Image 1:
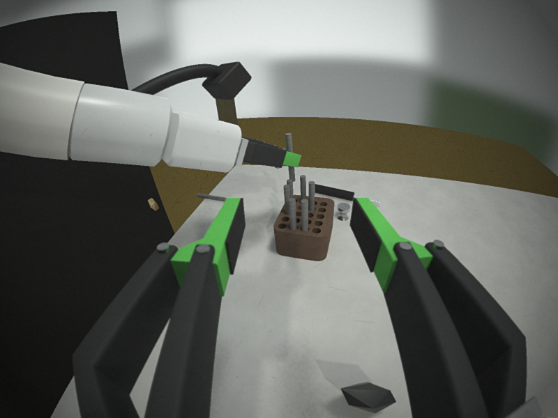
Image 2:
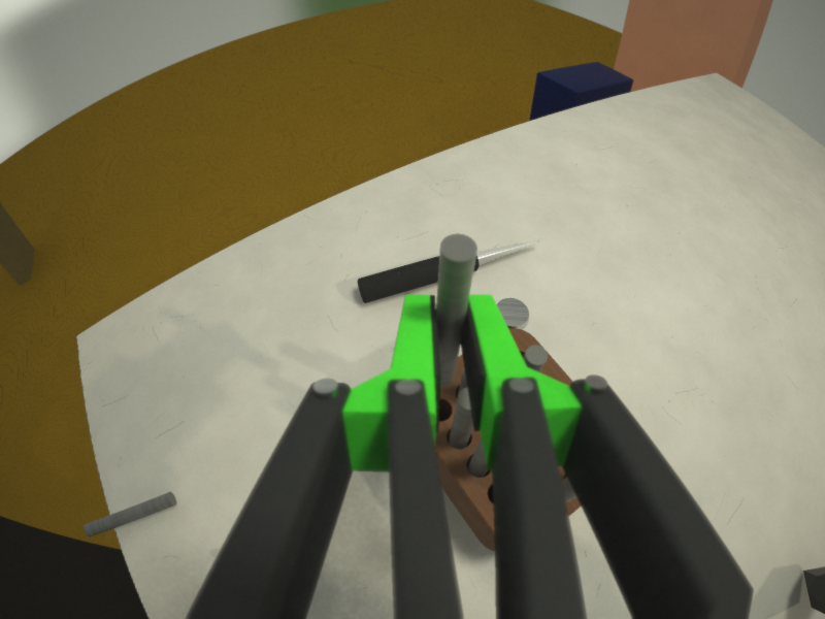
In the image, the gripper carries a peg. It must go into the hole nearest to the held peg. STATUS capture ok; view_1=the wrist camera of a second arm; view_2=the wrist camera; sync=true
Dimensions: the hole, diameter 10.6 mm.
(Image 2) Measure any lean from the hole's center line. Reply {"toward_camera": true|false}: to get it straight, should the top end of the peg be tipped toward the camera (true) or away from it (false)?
{"toward_camera": false}
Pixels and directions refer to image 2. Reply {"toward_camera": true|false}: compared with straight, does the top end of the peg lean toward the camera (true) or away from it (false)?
{"toward_camera": true}
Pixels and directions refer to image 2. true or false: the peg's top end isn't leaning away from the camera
true
